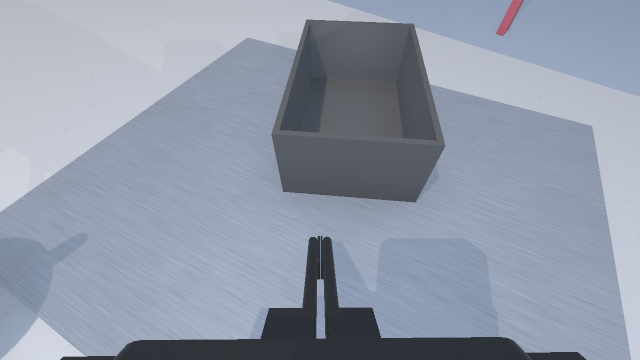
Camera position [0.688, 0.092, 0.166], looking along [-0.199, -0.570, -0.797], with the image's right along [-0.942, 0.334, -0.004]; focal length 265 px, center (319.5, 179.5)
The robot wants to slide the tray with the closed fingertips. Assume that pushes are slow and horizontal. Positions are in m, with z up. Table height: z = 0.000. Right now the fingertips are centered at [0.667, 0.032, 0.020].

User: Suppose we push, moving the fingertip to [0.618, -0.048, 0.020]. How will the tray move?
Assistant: It slides along with almost no turn.
